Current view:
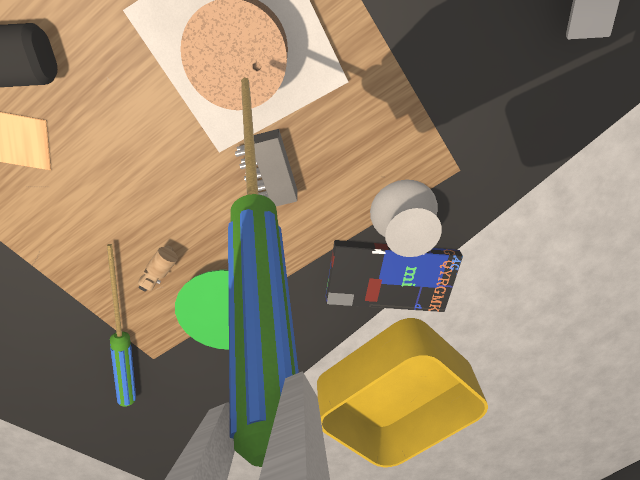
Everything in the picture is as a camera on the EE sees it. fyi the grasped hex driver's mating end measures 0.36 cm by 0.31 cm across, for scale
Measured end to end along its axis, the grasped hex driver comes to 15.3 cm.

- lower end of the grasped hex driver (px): x=245, y=80
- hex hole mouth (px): x=256, y=66
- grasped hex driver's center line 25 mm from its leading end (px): x=247, y=112
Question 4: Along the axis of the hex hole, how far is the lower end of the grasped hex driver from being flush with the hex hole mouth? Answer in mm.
Hard to tell from nearly end-on: roughly 24 to 49 mm. A side view would settle it.
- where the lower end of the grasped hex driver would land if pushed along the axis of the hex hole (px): x=251, y=67
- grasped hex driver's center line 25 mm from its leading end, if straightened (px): x=238, y=95
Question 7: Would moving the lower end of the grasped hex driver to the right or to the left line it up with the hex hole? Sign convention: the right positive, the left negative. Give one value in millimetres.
3
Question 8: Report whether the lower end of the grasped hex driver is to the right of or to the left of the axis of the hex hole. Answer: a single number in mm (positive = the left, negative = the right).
3
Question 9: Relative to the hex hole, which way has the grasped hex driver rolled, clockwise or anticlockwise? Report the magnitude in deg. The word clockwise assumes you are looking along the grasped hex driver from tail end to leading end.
Hard to tell from this view: probably between 5 degrees clockwise and 27 degrees anticlockwise. A closer look or another angle would help.
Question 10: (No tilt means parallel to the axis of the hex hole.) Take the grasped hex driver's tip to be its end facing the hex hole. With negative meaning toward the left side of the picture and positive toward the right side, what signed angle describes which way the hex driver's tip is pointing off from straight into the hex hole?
-6°
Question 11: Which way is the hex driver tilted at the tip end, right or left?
Left
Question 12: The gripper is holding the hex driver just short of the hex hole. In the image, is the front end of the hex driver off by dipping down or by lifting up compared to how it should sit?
up
